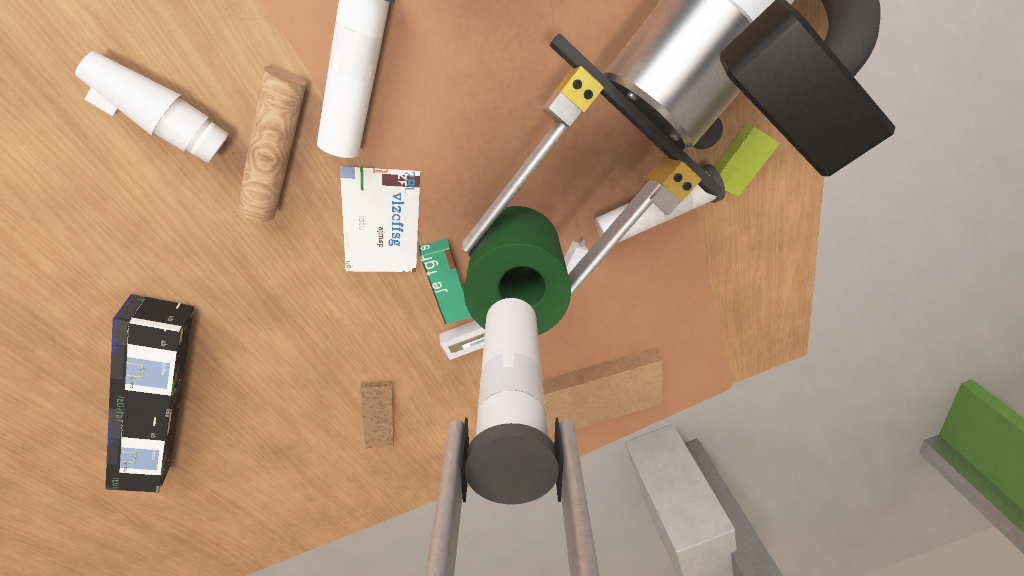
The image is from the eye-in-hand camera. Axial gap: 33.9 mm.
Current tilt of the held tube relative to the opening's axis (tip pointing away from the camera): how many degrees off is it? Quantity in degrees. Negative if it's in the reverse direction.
0
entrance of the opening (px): (522, 288)
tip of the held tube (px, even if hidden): (511, 319)
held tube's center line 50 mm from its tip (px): (511, 380)
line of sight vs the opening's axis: 27°
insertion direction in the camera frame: [0.00, -0.45, 0.89]
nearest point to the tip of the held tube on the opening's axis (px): (523, 318)
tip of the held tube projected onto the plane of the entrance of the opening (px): (511, 289)
